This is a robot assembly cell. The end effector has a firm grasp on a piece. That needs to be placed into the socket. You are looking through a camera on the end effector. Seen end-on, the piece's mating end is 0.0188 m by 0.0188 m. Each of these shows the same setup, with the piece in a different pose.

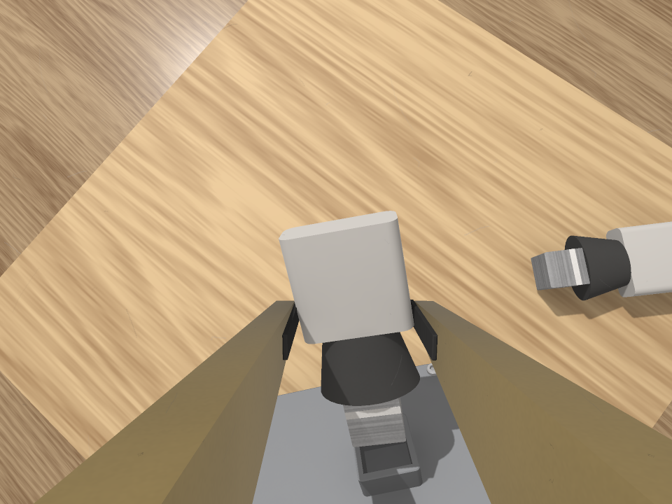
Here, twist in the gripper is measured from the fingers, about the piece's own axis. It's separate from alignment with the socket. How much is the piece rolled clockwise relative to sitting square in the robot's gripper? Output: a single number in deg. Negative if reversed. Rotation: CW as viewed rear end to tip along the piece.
3

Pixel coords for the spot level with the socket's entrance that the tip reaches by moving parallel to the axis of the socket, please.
(385, 454)

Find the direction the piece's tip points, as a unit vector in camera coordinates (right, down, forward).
[0.19, 0.93, 0.31]

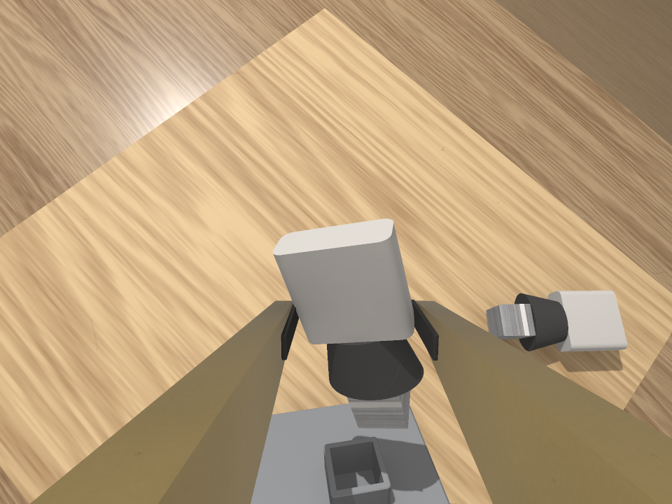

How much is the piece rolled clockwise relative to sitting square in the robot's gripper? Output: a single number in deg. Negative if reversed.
12

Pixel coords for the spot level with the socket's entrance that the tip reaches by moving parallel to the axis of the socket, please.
(383, 461)

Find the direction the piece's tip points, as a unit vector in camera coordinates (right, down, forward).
[0.26, 0.84, 0.48]

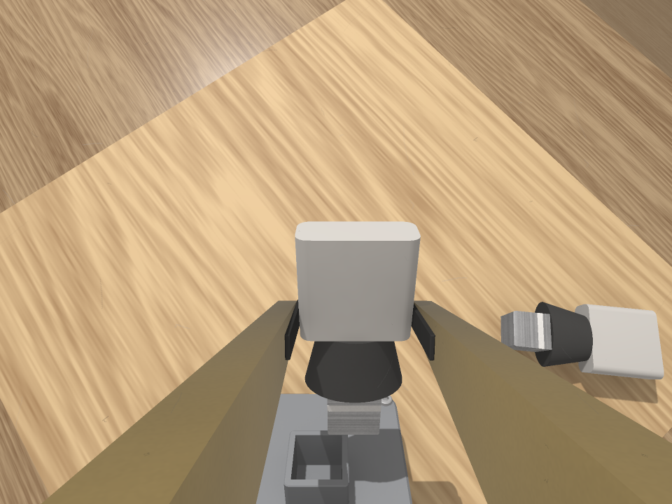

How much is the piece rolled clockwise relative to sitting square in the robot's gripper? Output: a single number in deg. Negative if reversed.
0

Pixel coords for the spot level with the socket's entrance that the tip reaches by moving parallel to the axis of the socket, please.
(351, 446)

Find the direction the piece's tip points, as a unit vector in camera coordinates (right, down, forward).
[0.00, 0.89, 0.46]

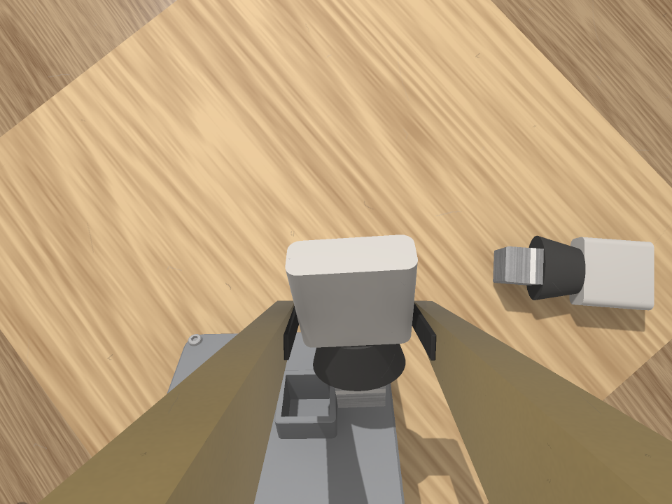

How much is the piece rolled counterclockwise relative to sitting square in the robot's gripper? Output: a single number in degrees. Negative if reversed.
0

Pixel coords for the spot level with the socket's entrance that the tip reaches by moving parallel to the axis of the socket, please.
(360, 389)

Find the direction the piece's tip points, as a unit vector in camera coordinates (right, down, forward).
[0.08, 0.71, 0.70]

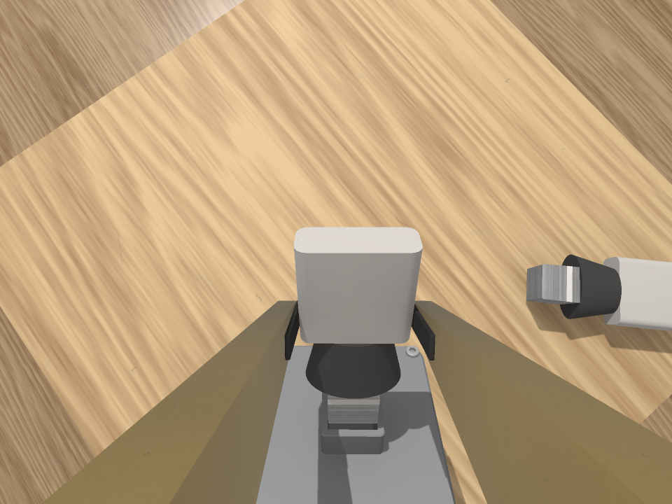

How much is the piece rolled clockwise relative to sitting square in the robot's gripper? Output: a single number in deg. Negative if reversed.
0

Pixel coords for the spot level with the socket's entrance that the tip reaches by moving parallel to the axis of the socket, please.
(351, 407)

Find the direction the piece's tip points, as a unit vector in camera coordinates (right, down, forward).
[0.00, 0.82, 0.57]

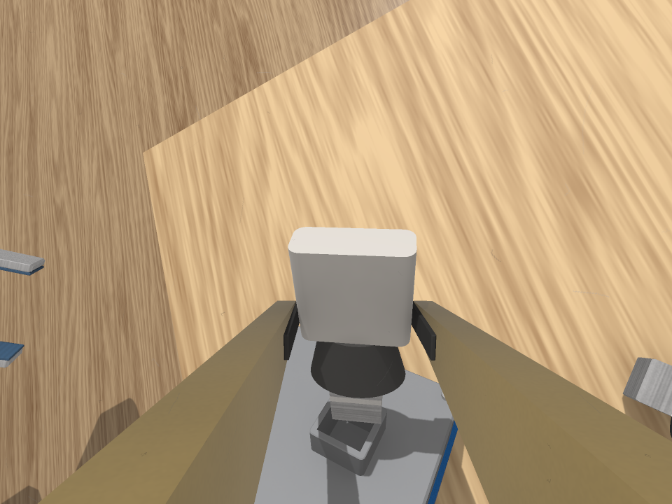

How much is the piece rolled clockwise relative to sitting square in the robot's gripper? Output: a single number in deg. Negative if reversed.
8

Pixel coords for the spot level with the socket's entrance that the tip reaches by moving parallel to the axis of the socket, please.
(358, 413)

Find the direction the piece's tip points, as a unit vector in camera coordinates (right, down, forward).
[0.06, 0.81, 0.58]

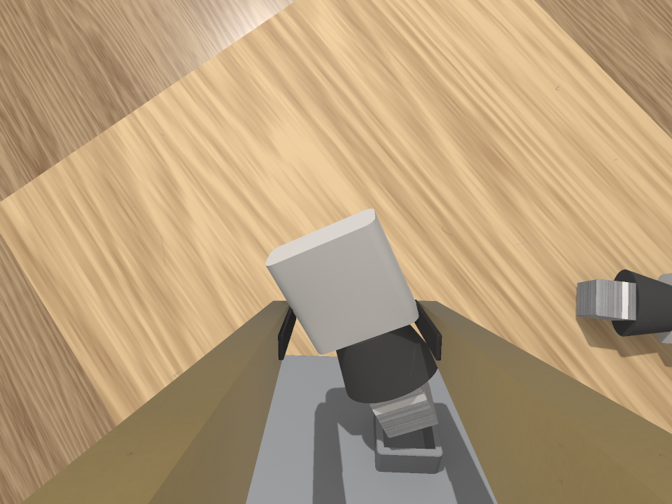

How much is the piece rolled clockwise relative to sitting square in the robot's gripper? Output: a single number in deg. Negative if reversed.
2

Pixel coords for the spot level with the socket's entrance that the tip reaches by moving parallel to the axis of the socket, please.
(407, 428)

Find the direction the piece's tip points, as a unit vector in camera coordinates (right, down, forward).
[0.42, 0.83, 0.37]

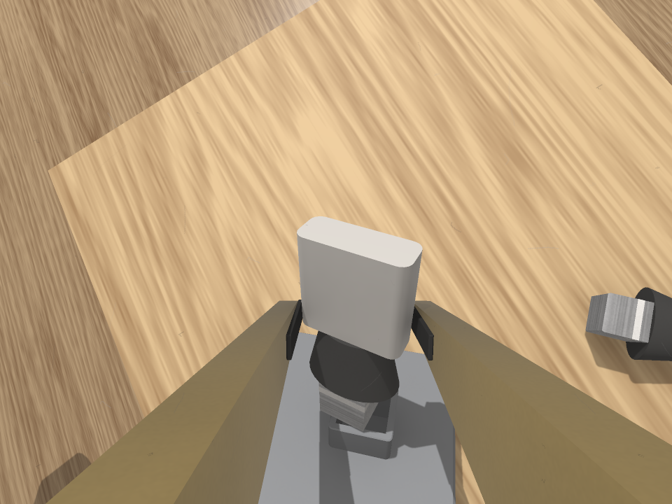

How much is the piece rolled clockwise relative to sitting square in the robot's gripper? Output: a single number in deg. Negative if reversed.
29

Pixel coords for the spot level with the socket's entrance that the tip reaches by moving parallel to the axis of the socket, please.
(352, 403)

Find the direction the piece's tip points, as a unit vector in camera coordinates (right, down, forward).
[0.00, 0.82, 0.57]
